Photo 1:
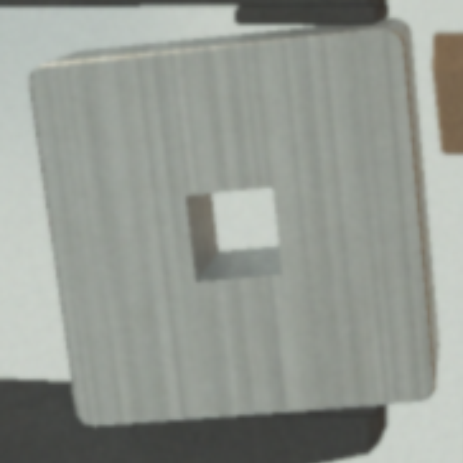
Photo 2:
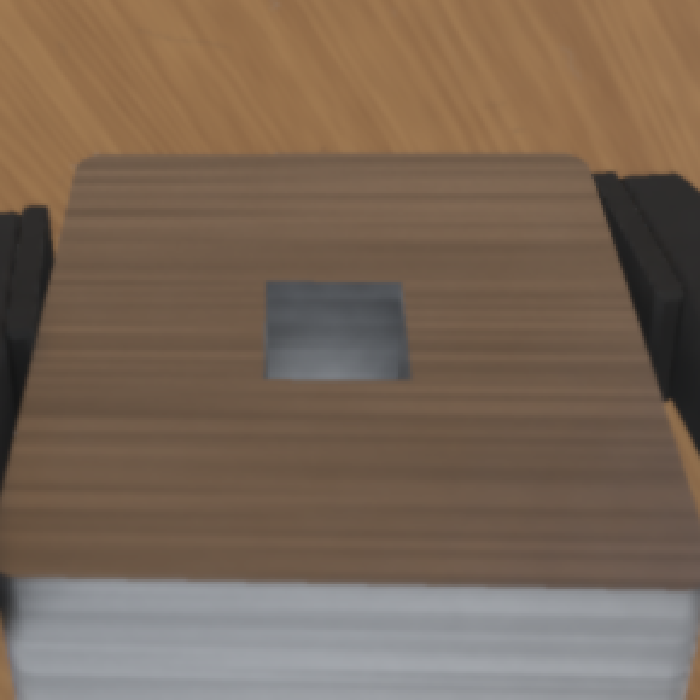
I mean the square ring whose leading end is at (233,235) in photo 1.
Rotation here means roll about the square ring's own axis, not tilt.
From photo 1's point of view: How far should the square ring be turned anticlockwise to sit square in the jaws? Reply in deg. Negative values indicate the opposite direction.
-5
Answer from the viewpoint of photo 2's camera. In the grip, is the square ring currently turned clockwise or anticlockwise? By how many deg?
5 deg clockwise
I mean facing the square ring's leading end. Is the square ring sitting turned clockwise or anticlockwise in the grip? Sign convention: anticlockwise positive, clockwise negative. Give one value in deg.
5
